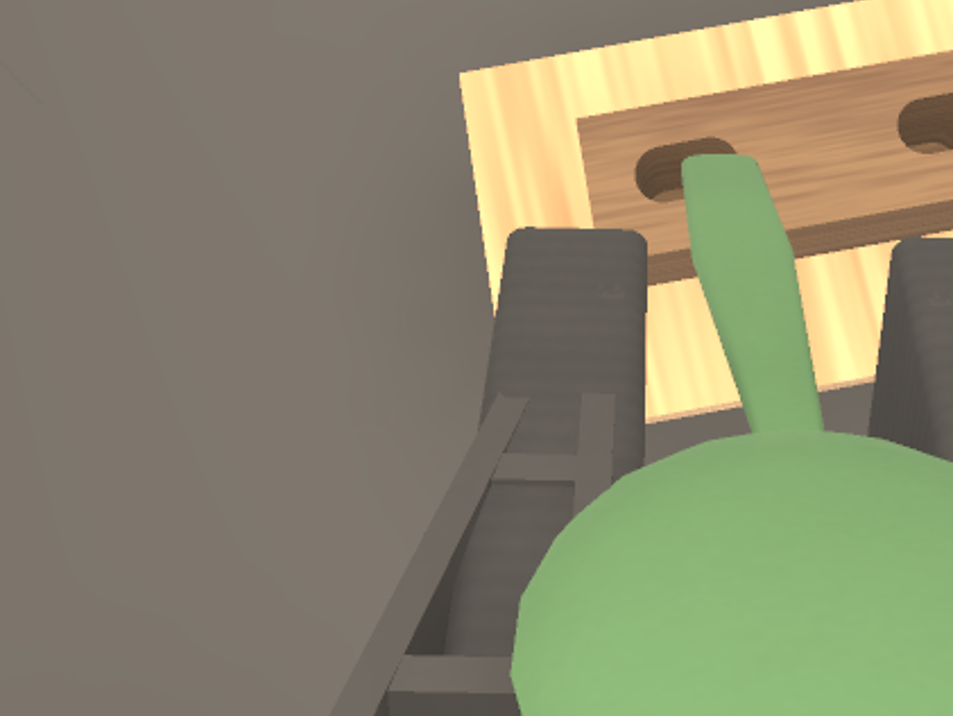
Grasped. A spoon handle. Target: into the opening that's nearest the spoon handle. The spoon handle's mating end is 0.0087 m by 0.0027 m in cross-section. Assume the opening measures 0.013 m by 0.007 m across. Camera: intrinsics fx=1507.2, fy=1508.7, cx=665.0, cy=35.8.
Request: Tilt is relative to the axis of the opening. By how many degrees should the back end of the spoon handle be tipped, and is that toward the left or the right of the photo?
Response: 2°, toward the left.
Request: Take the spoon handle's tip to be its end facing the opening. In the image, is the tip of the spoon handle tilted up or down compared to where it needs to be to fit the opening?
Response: up
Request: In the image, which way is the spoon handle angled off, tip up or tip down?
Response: Tip up
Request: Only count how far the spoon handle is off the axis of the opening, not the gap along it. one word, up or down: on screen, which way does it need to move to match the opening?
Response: up
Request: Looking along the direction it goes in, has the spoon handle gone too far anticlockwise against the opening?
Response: No
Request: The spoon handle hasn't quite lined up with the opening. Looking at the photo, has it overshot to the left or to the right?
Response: It has overshot to the right.
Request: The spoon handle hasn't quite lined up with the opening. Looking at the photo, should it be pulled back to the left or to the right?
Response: It should be pulled back to the left.
